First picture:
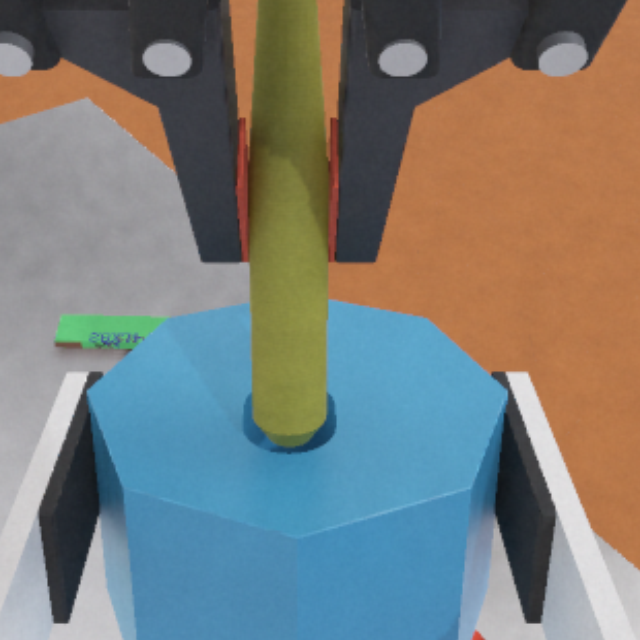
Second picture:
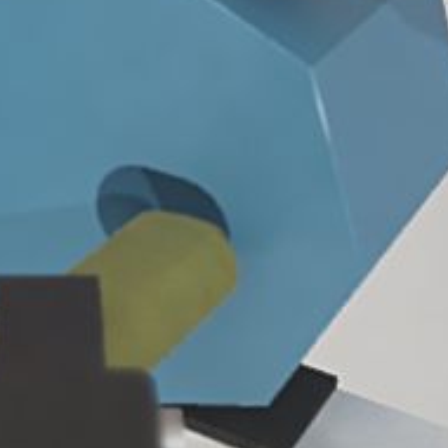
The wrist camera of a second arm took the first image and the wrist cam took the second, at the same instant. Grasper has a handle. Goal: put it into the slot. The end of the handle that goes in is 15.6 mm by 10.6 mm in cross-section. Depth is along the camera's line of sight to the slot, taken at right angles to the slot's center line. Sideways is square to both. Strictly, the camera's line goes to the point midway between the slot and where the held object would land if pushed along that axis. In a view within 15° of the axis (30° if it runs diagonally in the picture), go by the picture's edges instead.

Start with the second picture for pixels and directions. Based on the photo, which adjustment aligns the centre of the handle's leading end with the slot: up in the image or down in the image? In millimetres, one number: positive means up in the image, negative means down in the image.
+5.1
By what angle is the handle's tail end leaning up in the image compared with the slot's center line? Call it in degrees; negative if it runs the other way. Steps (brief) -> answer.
Leading end at (198, 242)
10 mm back along its center line: (156, 278)
If it were straight, that would be at (159, 280)
The difference has a component of 2.9 px up in the image
At about 8.47 px/mm, that's 2.9 / 8.47 = 0.3 mm
Its tail end leans asin(0.3 / 10) = 2° that way, so its leading end points down in the image
Answer: +2
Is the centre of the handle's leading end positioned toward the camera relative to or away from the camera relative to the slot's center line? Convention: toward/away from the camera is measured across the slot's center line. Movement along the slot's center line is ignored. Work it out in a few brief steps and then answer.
The second picture: leading end at (198, 242), slot at (161, 221)
The first picture: leading end at (289, 428), slot at (289, 414)
Let g be the gap along the axis, d the offset away from the second picture's camera, and s the offset downward in the second picture
s ≈ 5.1 mm
In the second picture it looks -1.7 mm out along the axis: 0.64 g + 0.77 d - 0.02 s = -1.7
In the first picture it looks 0.1 mm across the axis (right is positive): -0.81 d - 0.59 s = 0.1
Solving: g = 2.1 mm, d = -3.8 mm
Answer: Toward
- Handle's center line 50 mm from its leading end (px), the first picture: (288, 93)
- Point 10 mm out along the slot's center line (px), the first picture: (289, 358)
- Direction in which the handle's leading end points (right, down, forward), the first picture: [0.00, 0.93, 0.36]
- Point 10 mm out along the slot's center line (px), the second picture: (121, 257)
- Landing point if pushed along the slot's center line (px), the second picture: (205, 235)
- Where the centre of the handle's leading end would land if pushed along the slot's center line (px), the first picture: (289, 439)
